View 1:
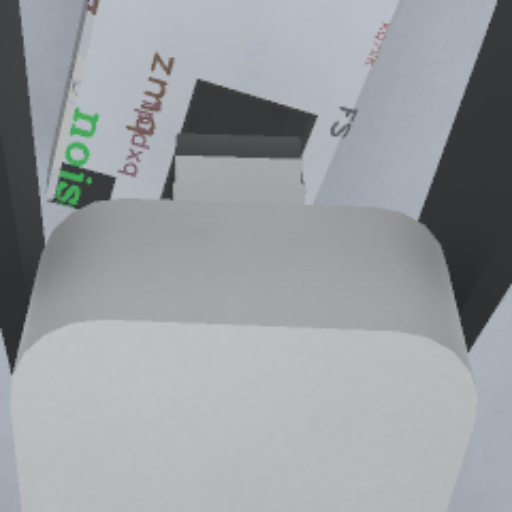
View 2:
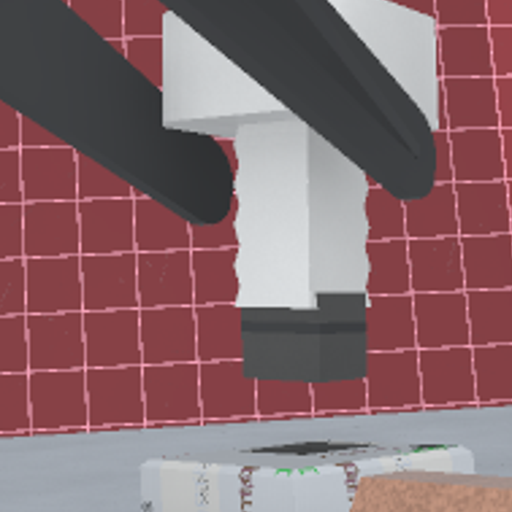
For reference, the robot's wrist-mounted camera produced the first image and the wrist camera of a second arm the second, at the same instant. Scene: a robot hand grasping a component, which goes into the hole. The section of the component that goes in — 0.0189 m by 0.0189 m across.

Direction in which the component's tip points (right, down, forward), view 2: [0.00, 0.99, -0.16]
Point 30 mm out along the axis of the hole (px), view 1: (249, 249)
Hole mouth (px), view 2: (307, 448)

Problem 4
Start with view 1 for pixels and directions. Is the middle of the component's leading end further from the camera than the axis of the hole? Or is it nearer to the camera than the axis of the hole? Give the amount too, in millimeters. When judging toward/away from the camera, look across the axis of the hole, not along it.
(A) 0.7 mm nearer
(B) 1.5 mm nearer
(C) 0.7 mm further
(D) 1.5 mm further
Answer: B

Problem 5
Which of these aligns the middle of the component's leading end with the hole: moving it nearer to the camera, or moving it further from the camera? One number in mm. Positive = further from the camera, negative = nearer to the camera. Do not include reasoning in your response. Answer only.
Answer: 1.5
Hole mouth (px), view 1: (236, 160)

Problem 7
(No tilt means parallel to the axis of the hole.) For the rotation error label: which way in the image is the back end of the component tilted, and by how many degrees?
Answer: Left, 4°

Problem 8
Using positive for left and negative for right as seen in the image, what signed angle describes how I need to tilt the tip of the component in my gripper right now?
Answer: 4°

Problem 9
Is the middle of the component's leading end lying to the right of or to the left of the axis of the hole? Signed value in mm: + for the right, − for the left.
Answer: -1.2

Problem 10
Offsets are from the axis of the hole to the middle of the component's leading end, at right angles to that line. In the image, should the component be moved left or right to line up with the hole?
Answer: Right
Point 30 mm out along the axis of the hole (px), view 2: (296, 302)
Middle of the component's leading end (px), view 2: (305, 378)
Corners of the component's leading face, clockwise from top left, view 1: (179, 133), (296, 137), (282, 247), (175, 243)
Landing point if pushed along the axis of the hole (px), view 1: (227, 152)
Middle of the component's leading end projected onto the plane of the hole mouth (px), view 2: (310, 448)
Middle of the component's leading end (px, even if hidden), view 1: (233, 192)
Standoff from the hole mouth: 14.3 mm

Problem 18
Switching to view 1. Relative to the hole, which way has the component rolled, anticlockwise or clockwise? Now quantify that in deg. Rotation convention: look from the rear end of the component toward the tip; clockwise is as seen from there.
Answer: 16° anticlockwise
